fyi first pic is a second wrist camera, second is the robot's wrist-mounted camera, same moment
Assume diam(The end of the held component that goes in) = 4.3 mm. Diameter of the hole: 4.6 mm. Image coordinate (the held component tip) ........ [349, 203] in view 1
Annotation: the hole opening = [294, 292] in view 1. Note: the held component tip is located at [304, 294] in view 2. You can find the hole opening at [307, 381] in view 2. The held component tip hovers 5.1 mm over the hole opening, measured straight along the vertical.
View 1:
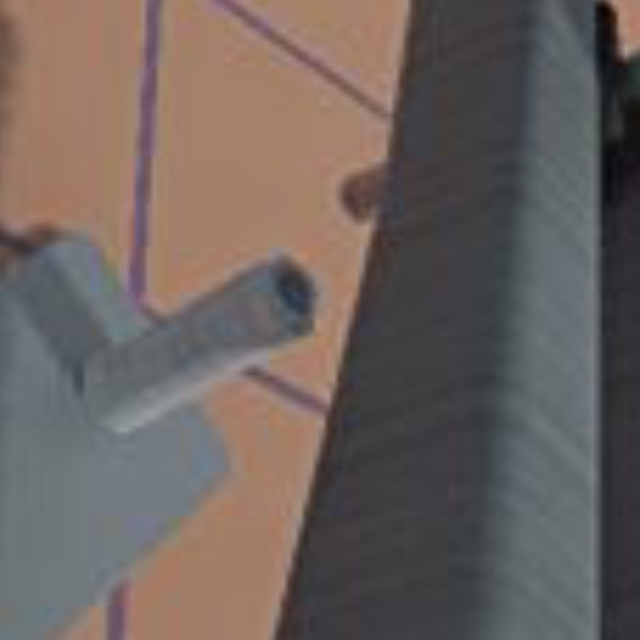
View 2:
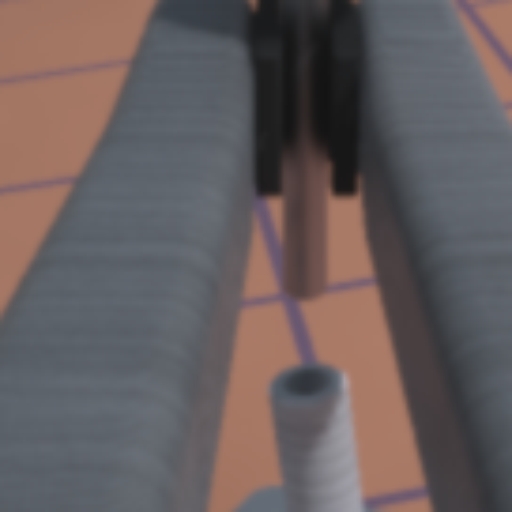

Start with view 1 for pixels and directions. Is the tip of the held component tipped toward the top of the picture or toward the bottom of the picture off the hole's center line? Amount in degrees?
6 deg up
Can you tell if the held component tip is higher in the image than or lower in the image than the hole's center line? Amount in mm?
4.5 mm higher
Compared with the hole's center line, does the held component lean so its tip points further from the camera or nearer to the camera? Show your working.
Tip at [349, 203]
20 mm back along its center line: [541, 120]
If it were straight, that would be at [526, 102]
The difference has a component of 6.0 px further from the camera
At about 5.01 px/mm, that's 6.0 / 5.01 = 1.2 mm
Its back end leans asin(1.2 / 20) = 3° that way, so its tip points nearer to the camera
Answer: nearer
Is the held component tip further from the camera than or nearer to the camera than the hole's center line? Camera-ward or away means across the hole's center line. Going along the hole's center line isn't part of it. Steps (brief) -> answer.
View 1: tip at [349, 203], hole at [294, 292]
View 2: tip at [304, 294], hole at [307, 381]
Let g be the gap along the axis, d the offset away from view 1's camera, and s the offset downward in view 1
s ≈ -4.5 mm
In view 1 it looks 7.9 mm out along the axis: 0.83 g + 0.56 d + 0.01 s = 7.9
In view 2 it looks 0.9 mm across the axis (right is positive): 0.65 d + 0.76 s = 0.9
Solving: g = 5.1 mm, d = 6.6 mm
Answer: further
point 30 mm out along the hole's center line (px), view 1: [570, 139]
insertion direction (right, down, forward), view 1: [-0.79, 0.46, 0.40]
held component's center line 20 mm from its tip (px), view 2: [304, 107]
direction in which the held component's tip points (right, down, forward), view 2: [0.00, 0.96, 0.28]
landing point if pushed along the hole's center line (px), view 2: [310, 338]
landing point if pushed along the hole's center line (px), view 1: [306, 227]
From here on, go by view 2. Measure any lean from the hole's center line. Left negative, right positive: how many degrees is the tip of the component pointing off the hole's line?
-7°
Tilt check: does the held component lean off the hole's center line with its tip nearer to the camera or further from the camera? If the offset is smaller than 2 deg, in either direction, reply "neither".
neither
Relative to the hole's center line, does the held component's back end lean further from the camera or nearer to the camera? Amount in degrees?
1 deg nearer
